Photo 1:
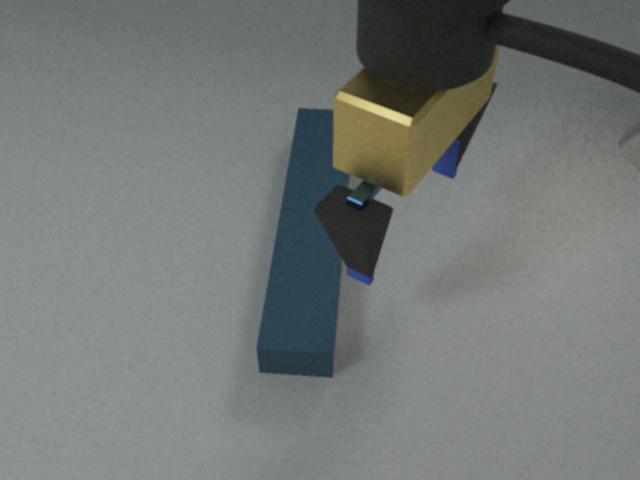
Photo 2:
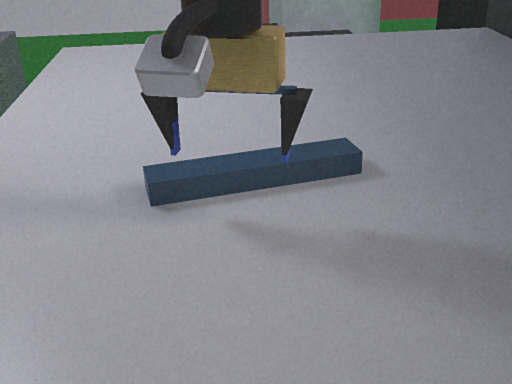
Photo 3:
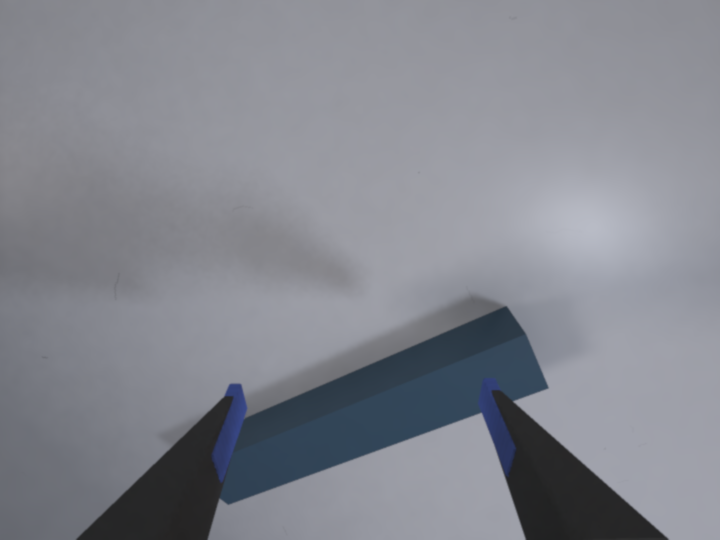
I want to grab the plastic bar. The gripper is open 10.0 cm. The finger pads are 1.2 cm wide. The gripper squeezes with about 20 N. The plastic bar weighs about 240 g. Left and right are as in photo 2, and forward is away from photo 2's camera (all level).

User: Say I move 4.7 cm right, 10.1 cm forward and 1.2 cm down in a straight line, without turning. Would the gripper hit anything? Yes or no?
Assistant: No
